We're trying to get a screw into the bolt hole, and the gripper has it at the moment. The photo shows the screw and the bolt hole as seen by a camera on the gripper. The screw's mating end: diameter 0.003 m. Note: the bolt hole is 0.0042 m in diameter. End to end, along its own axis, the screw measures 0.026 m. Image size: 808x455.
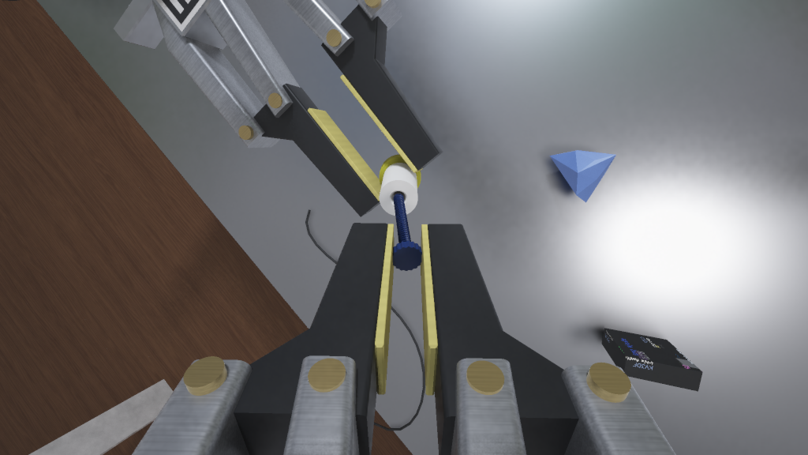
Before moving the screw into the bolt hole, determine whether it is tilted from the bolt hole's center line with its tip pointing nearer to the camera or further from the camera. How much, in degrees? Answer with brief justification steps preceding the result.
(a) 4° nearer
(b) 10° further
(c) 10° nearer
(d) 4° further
Tip at (398, 197)
20 mm back along its center line: (404, 242)
If it were straight, that would be at (395, 229)
The difference has a component of 13.0 px further from the camera
At about 3.81 px/mm, that's 13.0 / 3.81 = 3.4 mm
Its back end leans asin(3.4 / 20) = 10° that way, so its tip points nearer to the camera
Final answer: c

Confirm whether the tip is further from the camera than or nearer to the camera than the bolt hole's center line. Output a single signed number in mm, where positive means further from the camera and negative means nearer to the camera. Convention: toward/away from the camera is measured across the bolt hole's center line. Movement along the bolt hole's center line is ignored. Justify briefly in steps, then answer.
Tip at (398, 197), bolt hole at (398, 198)
Gap along the axis ≈ 2.6 mm
Pushed straight in, it lands at (398, 194)
Its miss has a component of 3.8 px nearer to the camera
Scale that way ≈ 3.25 px/mm
Offset = 3.8 / 3.25 = 1.2 mm
Final answer: -1.2

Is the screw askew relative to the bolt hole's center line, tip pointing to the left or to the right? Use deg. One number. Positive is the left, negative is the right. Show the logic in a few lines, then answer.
Tip at (398, 197)
20 mm back along its center line: (404, 242)
If it were straight, that would be at (395, 229)
The difference has a component of 10.1 px to the right
At about 4.28 px/mm, that's 10.1 / 4.28 = 2.4 mm
Its back end leans asin(2.4 / 20) = 7° that way, so its tip points to the left
Final answer: 7

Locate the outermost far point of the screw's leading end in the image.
(397, 202)

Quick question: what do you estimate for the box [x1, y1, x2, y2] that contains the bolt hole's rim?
[391, 191, 405, 205]

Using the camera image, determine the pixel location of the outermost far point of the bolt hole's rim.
(398, 205)

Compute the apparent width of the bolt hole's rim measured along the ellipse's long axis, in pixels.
14 px

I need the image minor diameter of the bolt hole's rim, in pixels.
13 px

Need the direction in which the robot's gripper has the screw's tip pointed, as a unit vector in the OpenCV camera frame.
[-0.09, -0.59, 0.80]

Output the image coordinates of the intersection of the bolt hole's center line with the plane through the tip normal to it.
(398, 201)
